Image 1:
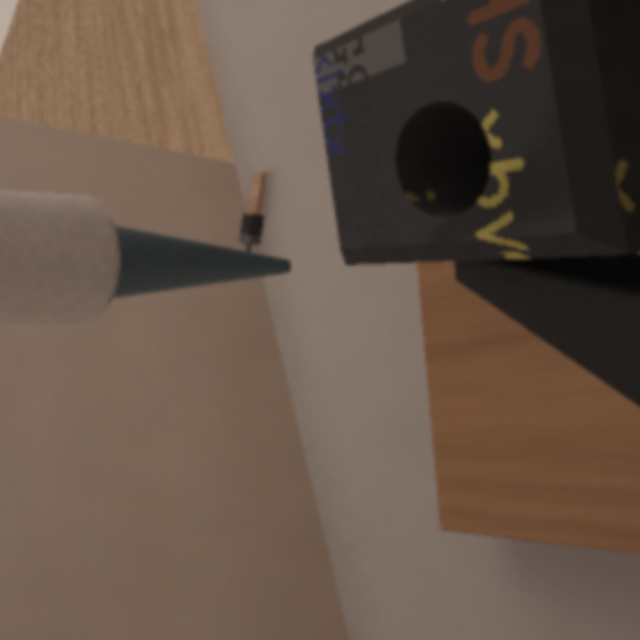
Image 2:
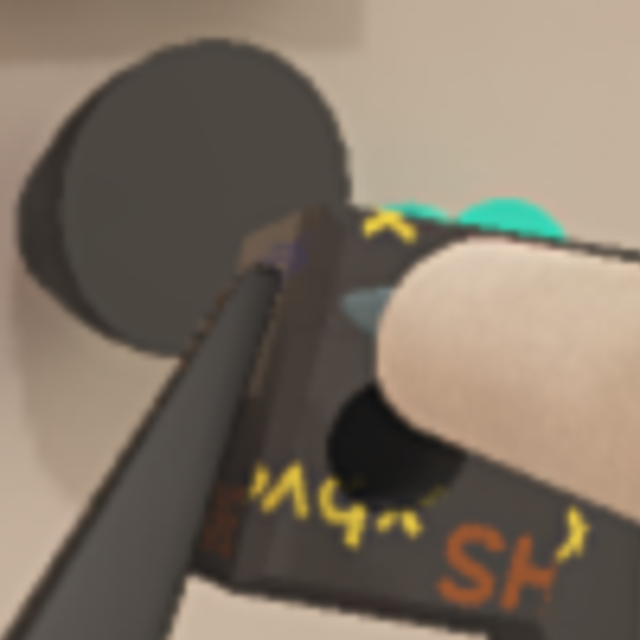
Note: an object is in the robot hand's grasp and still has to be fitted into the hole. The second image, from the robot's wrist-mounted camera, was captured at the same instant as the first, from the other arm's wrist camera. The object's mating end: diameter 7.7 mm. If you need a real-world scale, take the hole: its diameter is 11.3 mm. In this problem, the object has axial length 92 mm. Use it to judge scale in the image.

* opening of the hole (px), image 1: (439, 159)
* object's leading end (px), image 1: (286, 266)
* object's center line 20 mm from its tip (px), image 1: (119, 261)
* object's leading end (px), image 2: (351, 303)
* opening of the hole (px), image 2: (397, 445)
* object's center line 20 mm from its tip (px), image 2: (450, 332)
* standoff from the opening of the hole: 11.9 mm
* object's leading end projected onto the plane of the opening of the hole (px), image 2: (318, 311)
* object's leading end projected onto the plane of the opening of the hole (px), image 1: (382, 253)

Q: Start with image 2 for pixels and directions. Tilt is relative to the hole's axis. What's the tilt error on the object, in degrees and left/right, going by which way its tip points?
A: 6° left

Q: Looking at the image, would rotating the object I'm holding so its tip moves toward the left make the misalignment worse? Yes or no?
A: Yes

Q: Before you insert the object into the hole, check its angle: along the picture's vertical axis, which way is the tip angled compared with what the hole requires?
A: Up

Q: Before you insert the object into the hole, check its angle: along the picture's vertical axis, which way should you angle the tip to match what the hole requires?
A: Down

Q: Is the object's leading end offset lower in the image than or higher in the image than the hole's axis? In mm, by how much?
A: higher, 10.7 mm

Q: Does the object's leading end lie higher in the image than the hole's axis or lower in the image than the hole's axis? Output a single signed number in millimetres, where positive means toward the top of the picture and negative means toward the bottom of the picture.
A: 10.7

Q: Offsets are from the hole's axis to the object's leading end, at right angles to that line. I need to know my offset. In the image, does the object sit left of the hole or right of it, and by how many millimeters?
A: Left of it, 7.1 mm

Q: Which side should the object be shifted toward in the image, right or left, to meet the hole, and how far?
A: Right, 7.1 mm

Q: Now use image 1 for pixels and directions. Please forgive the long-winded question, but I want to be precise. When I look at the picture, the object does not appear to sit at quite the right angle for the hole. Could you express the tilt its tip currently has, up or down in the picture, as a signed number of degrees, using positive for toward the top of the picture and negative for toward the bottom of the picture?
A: -8°
